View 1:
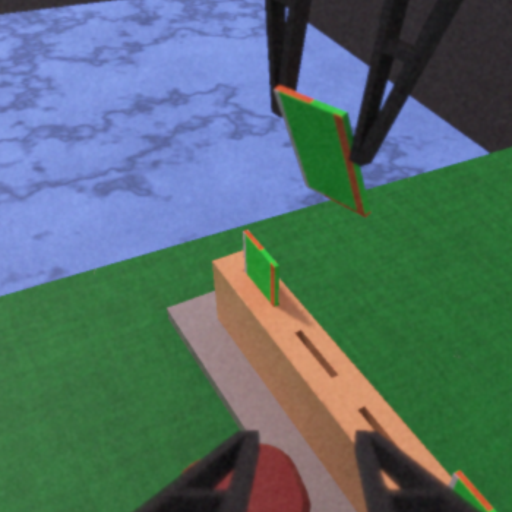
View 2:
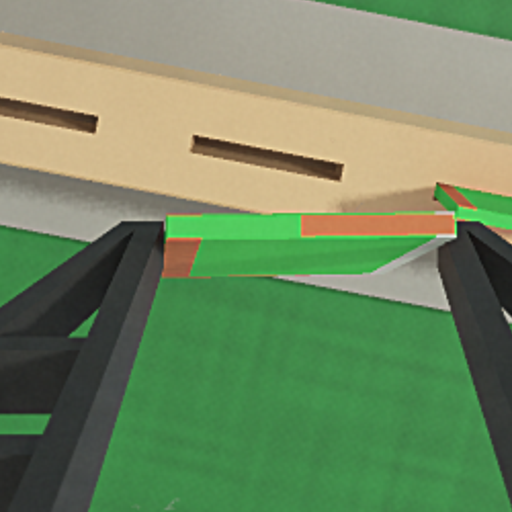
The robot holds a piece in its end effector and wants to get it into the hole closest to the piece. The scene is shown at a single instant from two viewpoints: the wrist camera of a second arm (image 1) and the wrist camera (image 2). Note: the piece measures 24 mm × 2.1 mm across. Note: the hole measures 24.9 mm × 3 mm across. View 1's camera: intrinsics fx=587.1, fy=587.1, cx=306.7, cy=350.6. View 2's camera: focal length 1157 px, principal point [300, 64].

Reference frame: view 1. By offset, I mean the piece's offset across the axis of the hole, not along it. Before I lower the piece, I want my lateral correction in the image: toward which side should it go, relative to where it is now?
The left.
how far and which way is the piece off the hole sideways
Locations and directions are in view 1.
2.1 mm right
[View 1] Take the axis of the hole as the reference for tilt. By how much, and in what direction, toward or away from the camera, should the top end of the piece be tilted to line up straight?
10° away from the camera
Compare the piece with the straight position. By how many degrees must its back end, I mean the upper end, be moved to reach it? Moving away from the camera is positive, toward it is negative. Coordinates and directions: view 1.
+10°
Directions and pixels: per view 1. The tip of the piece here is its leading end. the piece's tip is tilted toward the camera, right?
no
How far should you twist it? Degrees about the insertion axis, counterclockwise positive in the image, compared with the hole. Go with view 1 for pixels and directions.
-11
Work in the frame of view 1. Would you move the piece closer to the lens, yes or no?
Yes
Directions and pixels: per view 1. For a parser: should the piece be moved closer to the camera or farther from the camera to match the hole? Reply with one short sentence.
It should be moved closer to the camera.
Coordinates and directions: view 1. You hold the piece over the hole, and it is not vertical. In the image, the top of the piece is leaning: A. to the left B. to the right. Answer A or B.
A
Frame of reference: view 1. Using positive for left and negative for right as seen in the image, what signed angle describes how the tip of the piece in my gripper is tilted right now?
-16°
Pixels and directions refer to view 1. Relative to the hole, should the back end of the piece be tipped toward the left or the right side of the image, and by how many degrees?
Toward the right side, 16 degrees
